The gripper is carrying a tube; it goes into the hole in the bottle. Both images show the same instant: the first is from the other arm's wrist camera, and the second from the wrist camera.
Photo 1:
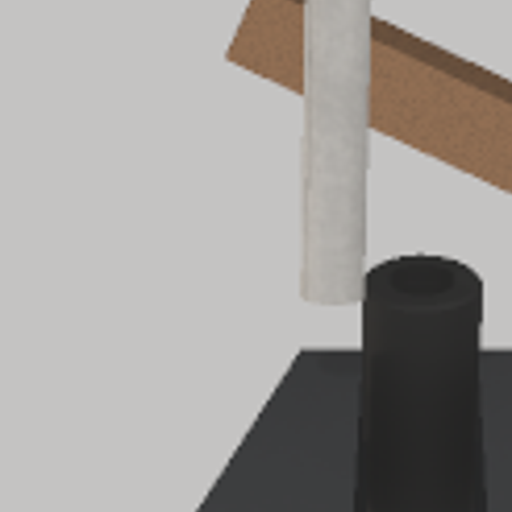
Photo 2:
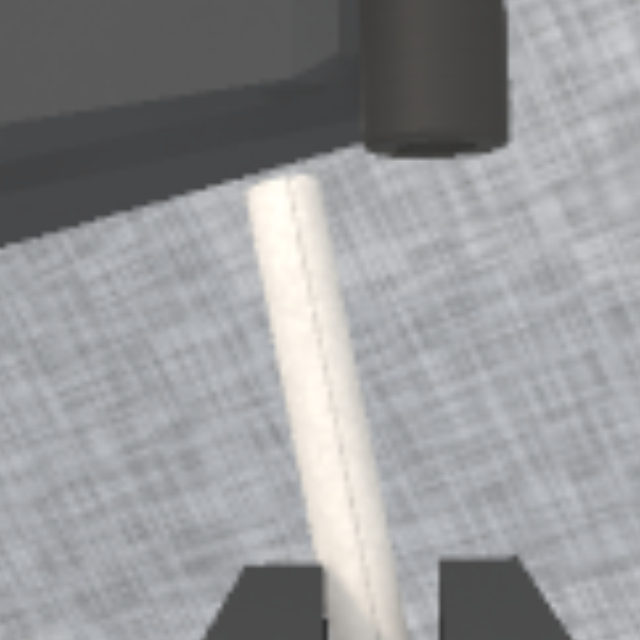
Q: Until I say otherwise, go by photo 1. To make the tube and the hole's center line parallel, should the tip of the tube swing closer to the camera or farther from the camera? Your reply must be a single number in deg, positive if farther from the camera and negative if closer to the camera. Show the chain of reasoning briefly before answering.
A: If it were straight, the tube would be seen about 63° from end-on
It's seen about 73° from end-on
Its rear end leans 73 - 63 = 10° farther from the camera, so its tip points closer to the camera
So: 10

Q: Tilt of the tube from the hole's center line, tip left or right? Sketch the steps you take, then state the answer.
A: Tip at [332, 296]
20 mm back along its center line: [337, 44]
If it were straight, that would be at [329, 57]
The difference has a component of 7.3 px right
At about 13.38 px/mm, that's 7.3 / 13.38 = 0.5 mm
Its rear end leans asin(0.5 / 20) = 1° that way, so its tip points left
So: left

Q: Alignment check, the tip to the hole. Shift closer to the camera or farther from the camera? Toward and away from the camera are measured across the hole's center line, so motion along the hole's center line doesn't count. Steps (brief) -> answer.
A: Photo 1: tip at [332, 296], hole at [422, 279]
Photo 2: tip at [281, 187], hole at [436, 147]
Let g be the gap along the axis, d the offset away from photo 1's camera, and s the offset to the right in photo 1
s ≈ -7.2 mm
In photo 1 it looks -1.4 mm out along the axis: 0.89 g + 0.45 d + 0.01 s = -1.4
In photo 2 it looks -10.4 mm across the axis (right is positive): 0.8 d + 0.6 s = -10.4
Solving: g = 2.4 mm, d = -7.6 mm
So: farther

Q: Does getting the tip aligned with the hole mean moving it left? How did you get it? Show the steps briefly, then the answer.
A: Tip at [332, 296], hole at [422, 279]
Gap along the axis ≈ 2.4 mm
Pushed straight in, it lands at [332, 322]
Its miss has a component of 89.4 px left
Scale that way ≈ 12.43 px/mm
Offset = 89.4 / 12.43 = 7.2 mm
So: no
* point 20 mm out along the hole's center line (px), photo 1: [423, 52]
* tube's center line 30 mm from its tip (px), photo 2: [369, 631]
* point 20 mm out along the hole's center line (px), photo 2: [447, 447]
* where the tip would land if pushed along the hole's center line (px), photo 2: [280, 151]
